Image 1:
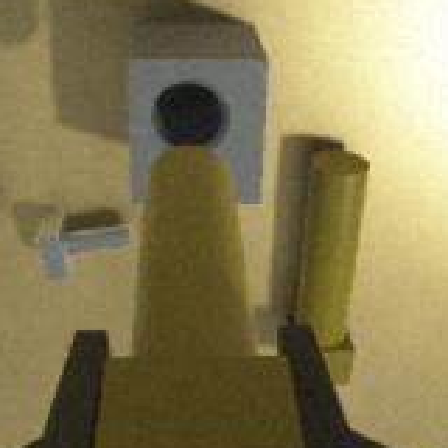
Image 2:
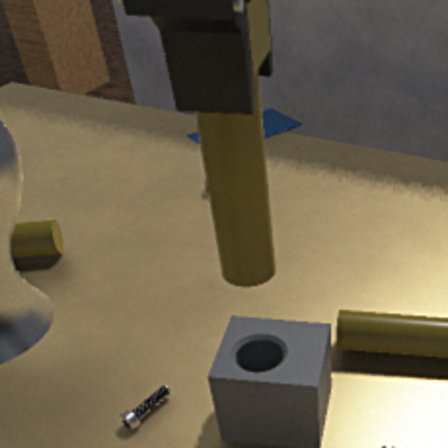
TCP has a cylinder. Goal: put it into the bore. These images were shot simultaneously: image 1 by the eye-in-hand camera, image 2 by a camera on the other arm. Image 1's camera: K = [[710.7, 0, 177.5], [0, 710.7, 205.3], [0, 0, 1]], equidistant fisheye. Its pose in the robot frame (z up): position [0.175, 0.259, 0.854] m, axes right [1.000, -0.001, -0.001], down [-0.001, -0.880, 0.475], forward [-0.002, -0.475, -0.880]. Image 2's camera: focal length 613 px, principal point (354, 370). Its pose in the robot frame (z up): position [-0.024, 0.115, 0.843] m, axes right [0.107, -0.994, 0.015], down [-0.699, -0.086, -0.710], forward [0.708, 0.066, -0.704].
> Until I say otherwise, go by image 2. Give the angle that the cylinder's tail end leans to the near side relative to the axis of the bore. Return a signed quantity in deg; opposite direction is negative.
0
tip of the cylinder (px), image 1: (189, 185)
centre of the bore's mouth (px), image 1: (187, 118)
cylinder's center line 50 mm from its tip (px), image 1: (192, 302)
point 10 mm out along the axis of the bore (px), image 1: (187, 130)
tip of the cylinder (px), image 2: (248, 270)
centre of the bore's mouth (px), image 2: (259, 352)
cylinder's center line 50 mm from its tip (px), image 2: (233, 153)
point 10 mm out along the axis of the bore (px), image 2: (257, 336)
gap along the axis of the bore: 46 mm
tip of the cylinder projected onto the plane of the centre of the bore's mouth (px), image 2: (259, 352)
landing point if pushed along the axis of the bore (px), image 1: (187, 118)
